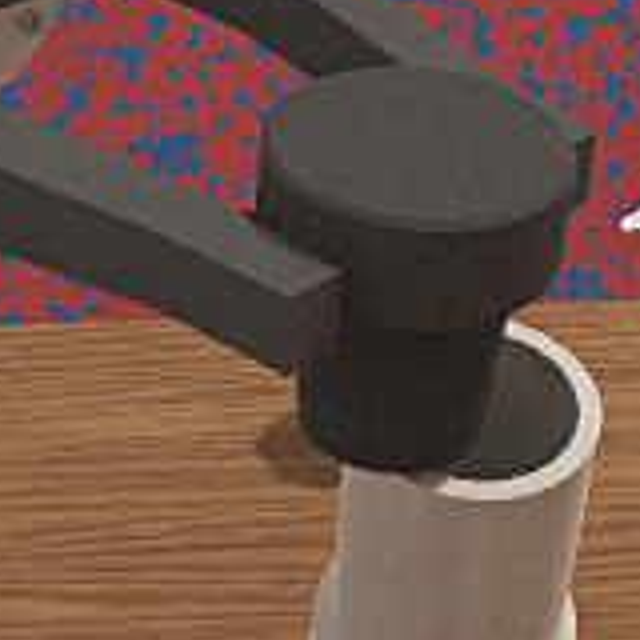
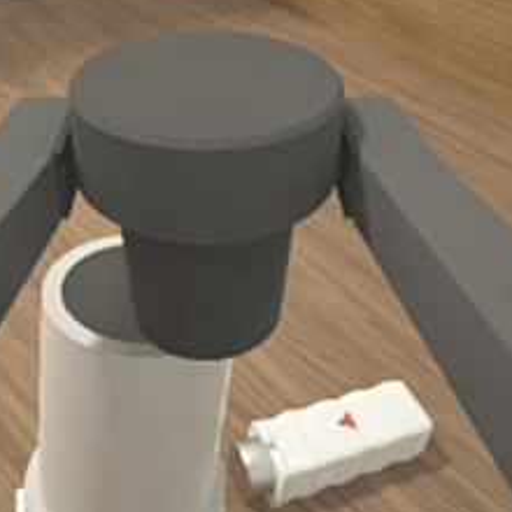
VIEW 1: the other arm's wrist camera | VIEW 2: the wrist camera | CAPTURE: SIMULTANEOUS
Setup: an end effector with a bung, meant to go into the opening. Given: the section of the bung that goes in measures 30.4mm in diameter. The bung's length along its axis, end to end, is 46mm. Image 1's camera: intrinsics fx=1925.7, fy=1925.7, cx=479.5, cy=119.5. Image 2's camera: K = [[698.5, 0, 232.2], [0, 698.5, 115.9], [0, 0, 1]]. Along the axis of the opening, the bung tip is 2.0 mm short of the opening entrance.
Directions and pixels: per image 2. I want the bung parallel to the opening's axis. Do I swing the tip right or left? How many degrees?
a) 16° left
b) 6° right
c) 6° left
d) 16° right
c
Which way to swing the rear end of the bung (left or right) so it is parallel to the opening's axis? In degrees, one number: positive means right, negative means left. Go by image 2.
6
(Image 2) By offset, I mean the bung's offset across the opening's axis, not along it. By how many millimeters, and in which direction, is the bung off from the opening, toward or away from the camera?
6 mm toward the camera
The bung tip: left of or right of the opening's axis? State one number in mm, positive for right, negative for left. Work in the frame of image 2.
12
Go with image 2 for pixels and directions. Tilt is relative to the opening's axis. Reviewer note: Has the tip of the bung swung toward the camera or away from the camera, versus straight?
The tip has swung 5° away from the camera.
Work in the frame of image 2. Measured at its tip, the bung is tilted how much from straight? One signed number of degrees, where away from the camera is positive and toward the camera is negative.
+5°
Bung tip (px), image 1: [391, 413]
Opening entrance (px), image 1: [475, 402]
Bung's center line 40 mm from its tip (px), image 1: [415, 179]
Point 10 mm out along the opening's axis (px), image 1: [482, 354]
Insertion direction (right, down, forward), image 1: [-0.10, 0.79, 0.60]
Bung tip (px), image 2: [207, 304]
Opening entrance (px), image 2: [143, 288]
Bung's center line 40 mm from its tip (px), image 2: [207, 112]
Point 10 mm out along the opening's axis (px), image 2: [147, 244]
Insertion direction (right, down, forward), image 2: [-0.12, 0.92, 0.38]
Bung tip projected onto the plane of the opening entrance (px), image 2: [206, 313]
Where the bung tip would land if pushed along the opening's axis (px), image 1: [390, 422]
